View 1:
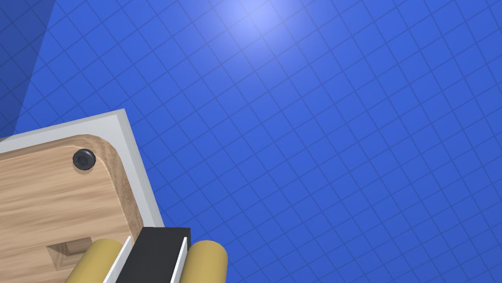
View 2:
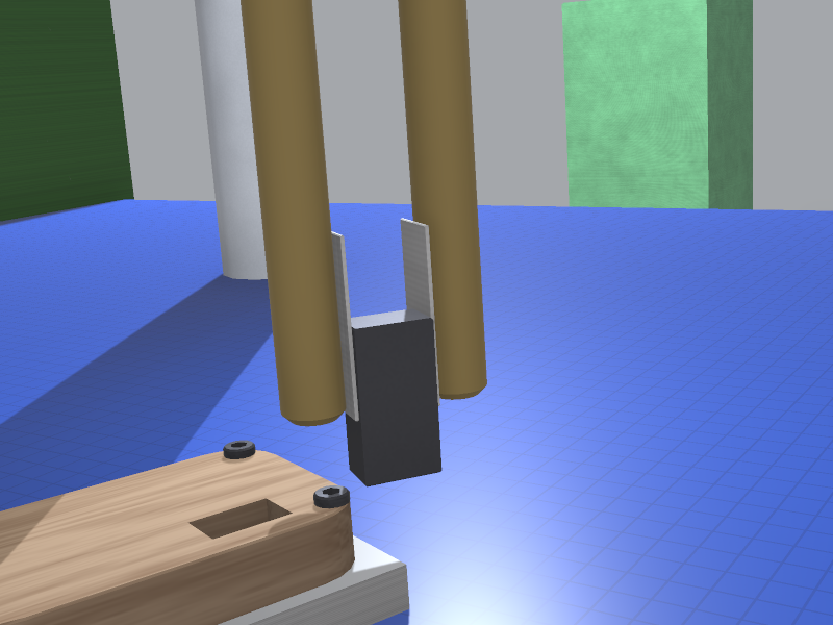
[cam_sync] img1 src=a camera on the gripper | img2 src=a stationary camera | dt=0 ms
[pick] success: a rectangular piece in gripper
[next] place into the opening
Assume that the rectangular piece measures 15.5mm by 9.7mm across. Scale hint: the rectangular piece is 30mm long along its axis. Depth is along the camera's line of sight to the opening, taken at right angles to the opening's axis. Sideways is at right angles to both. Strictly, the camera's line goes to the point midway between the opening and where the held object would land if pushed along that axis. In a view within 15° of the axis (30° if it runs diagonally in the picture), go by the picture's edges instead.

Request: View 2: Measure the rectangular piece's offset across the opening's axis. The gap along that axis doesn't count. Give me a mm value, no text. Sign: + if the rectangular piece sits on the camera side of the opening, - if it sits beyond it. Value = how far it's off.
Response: -14
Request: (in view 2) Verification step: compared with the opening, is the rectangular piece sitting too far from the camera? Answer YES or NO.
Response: YES
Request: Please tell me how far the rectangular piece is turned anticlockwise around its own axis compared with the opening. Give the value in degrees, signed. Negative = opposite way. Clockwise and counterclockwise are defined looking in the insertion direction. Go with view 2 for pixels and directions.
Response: -14.6
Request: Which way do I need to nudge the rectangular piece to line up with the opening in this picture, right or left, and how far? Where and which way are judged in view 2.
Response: Left, 29 mm
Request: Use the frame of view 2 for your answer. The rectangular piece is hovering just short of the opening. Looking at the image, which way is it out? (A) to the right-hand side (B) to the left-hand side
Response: A
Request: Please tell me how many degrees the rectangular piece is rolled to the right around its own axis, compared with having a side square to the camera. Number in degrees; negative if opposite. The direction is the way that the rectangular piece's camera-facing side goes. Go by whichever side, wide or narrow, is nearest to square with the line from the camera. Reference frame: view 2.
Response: 19.2
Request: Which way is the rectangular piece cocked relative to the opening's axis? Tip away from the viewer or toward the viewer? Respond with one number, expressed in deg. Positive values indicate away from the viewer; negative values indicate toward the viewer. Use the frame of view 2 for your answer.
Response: 0.5
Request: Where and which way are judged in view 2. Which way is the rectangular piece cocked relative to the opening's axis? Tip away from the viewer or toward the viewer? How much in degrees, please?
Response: away, 0.5°
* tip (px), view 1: [167, 239]
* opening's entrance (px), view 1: [73, 254]
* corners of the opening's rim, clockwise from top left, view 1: [45, 246], [90, 236], [100, 261], [56, 271]
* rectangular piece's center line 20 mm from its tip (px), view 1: [153, 277]
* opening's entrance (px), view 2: [240, 517]
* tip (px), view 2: [395, 471]
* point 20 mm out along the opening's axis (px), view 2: [229, 410]
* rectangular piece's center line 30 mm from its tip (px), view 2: [385, 320]
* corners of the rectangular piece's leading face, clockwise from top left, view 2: [349, 471], [423, 456], [442, 472], [365, 487]
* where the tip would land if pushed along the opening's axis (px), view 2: [395, 473]
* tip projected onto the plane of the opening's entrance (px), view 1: [167, 239]
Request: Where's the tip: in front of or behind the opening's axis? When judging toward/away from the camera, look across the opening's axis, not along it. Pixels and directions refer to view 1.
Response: in front
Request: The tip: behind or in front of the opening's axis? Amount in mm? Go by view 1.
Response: in front, 21 mm
